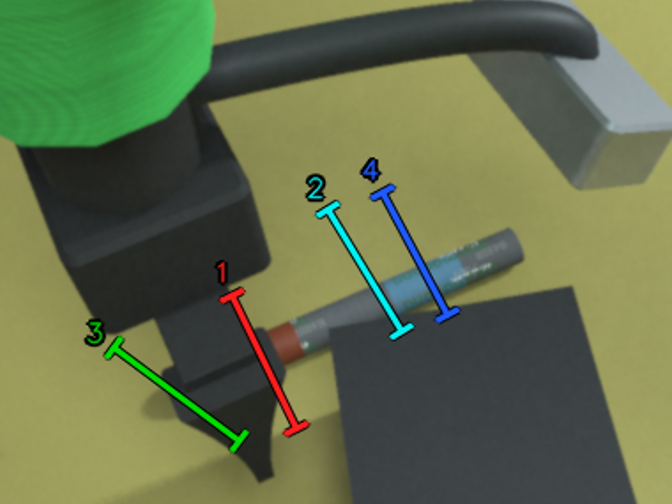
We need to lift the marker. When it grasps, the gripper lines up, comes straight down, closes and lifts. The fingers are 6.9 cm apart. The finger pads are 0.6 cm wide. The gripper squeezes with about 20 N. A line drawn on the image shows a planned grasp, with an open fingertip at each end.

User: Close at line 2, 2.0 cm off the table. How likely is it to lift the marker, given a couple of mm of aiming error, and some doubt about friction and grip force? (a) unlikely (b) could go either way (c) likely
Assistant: a
